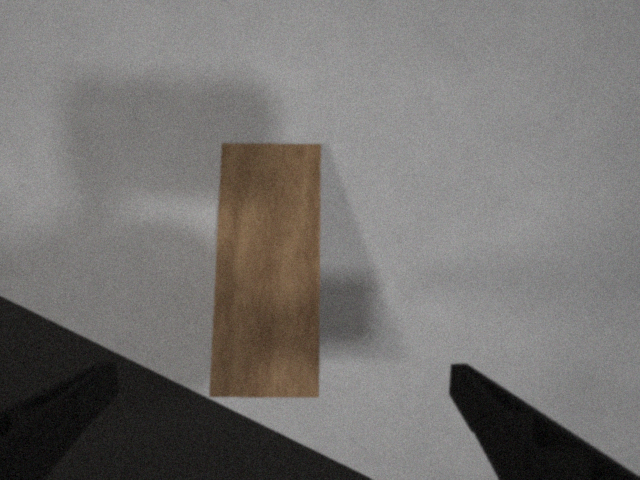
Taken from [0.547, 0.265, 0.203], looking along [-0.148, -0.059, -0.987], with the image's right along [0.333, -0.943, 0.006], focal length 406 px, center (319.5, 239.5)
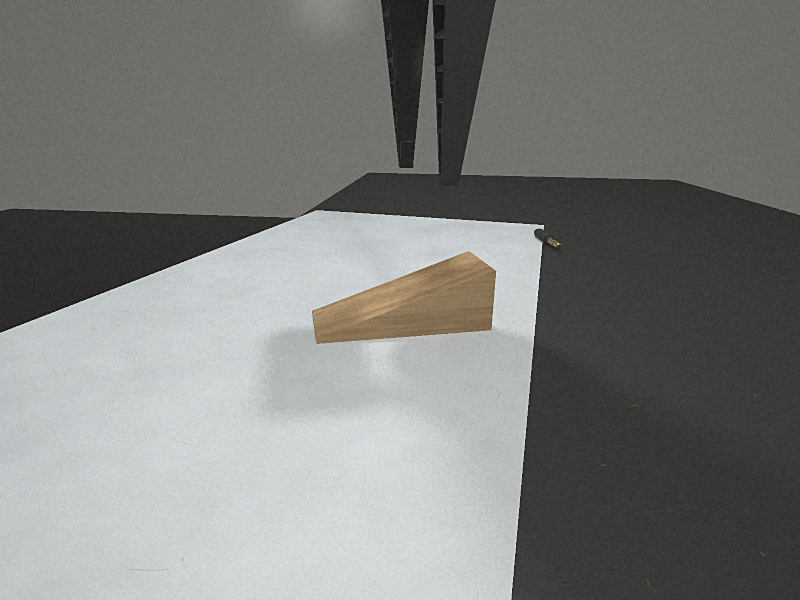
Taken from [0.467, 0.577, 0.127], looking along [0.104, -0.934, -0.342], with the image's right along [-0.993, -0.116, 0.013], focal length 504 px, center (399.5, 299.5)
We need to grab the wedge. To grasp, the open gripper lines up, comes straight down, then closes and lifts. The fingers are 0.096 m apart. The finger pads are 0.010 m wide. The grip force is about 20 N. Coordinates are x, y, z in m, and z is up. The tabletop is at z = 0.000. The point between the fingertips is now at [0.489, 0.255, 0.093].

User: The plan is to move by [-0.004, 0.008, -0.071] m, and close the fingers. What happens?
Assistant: It's held firmly, and lifts cleanly.
